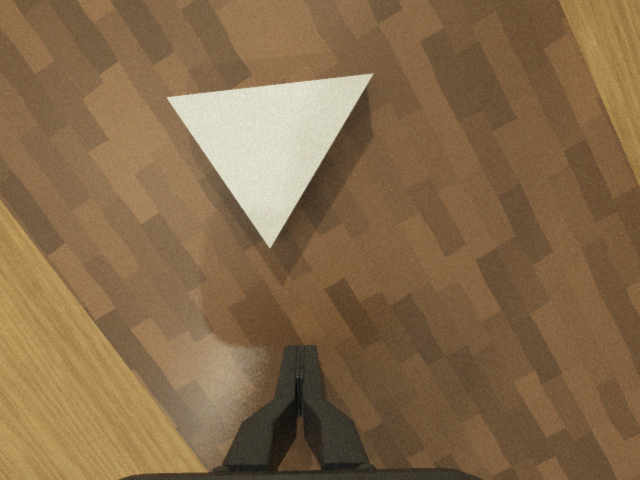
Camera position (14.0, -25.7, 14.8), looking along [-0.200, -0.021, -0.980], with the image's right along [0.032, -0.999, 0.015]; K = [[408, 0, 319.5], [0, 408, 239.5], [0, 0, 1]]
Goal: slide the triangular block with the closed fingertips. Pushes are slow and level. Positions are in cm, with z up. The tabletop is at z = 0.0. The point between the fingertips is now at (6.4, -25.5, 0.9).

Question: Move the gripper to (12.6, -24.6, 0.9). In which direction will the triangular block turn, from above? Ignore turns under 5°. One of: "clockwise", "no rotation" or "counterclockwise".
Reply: clockwise

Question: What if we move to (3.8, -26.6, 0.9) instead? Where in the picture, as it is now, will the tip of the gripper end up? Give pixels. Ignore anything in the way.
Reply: (330, 428)
